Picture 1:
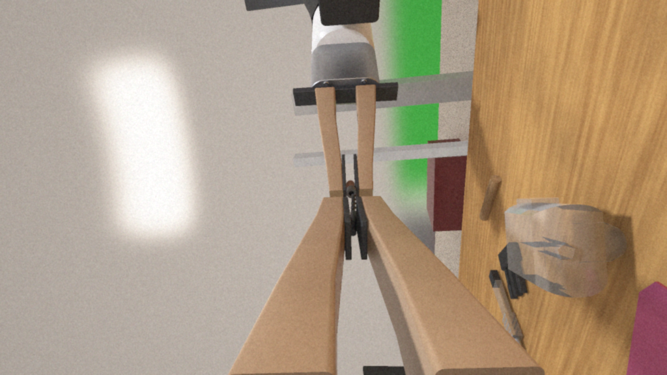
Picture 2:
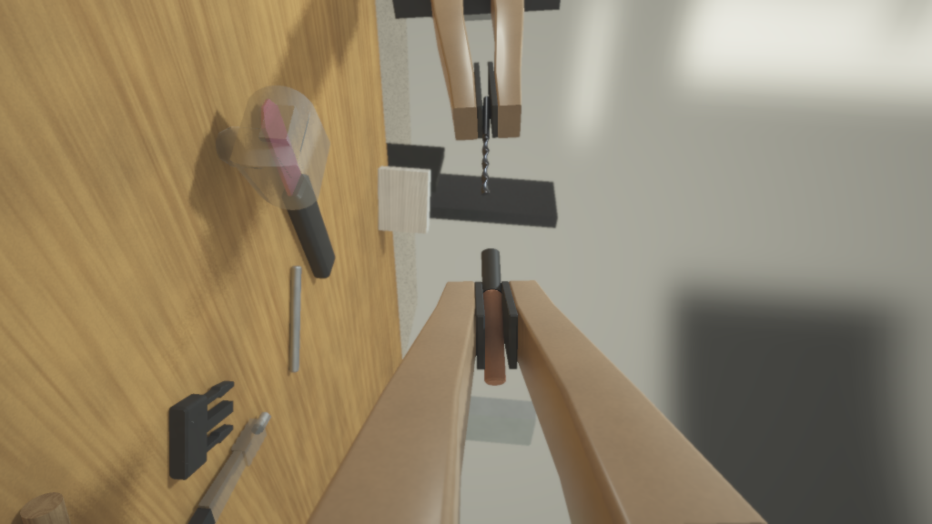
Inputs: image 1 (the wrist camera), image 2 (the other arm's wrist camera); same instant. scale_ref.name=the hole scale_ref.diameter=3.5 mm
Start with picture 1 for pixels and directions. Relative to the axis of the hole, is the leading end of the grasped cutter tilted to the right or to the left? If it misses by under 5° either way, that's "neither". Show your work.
Leading end at [354, 195]
50 mm back along its center line: [353, 224]
If it were straight, that would be at [357, 213]
The difference has a component of 3.8 px to the left
At about 2.21 px/mm, that's 3.8 / 2.21 = 1.7 mm
Its rear end leans asin(1.7 / 50) = 2° that way, so its leading end points to the right
Final answer: neither
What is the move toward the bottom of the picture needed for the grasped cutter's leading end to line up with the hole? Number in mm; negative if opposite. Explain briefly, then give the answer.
Leading end at [354, 195], hole at [351, 193]
Gap along the axis ≈ 24.5 mm
Pushed straight in, it lands at [353, 189]
Its miss has a component of 4.3 px toward the top of the picture
Scale that way ≈ 1.48 px/mm
Offset = 4.3 / 1.48 = 2.9 mm
Final answer: 2.9
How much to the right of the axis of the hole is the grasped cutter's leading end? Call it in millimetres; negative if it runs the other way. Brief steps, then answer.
Leading end at [354, 195], hole at [351, 193]
Gap along the axis ≈ 24.5 mm
Pushed straight in, it lands at [353, 189]
Its miss has a component of 1.7 px to the right
Scale that way ≈ 1.5 px/mm
Offset = 1.7 / 1.5 = 1.1 mm
Final answer: 1.1
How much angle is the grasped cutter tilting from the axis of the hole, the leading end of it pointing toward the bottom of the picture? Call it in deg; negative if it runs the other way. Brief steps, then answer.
Leading end at [354, 195]
50 mm back along its center line: [353, 224]
If it were straight, that would be at [357, 213]
The difference has a component of 11.5 px toward the bottom of the picture
At about 2.16 px/mm, that's 11.5 / 2.16 = 5.3 mm
Its rear end leans asin(5.3 / 50) = 6° that way, so its leading end points toward the top of the picture
Final answer: -6
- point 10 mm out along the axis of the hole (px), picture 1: [351, 195]
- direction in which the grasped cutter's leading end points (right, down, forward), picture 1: [0.06, -0.26, 0.96]
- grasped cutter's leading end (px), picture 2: [485, 193]
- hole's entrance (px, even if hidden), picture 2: [490, 253]
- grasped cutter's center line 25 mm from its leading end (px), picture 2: [485, 149]
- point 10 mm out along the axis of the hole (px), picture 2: [489, 230]
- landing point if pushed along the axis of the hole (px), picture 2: [486, 249]
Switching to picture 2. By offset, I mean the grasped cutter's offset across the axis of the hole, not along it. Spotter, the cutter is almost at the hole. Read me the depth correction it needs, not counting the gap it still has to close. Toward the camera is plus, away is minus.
-2.9 mm
